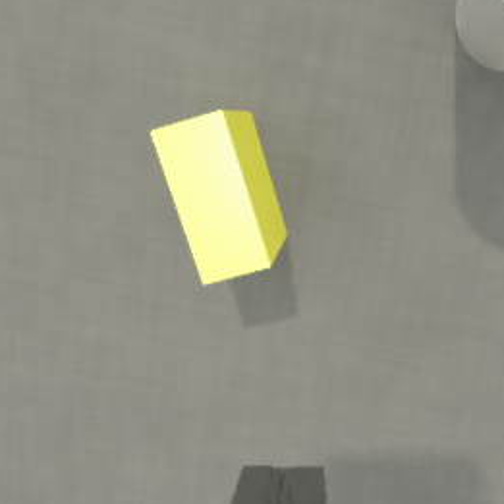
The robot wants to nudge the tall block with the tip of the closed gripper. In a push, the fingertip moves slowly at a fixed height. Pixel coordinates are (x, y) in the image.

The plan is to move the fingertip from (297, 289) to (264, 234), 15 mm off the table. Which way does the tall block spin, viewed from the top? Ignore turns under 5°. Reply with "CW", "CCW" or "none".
none
